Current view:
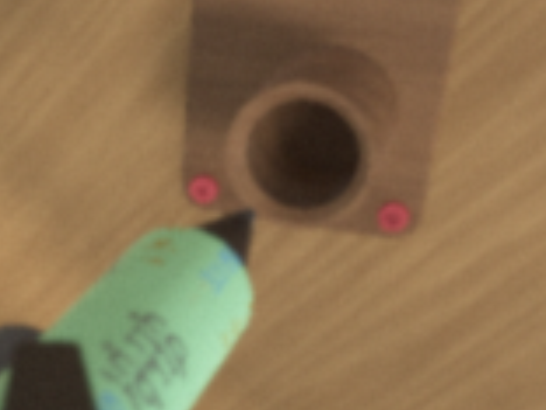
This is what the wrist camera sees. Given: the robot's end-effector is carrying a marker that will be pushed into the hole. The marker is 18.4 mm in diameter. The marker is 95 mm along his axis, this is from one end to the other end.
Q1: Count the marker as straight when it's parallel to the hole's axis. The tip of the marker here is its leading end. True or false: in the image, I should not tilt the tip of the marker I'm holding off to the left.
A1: False
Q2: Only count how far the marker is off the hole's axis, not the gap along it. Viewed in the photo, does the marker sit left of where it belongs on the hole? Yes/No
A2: Yes
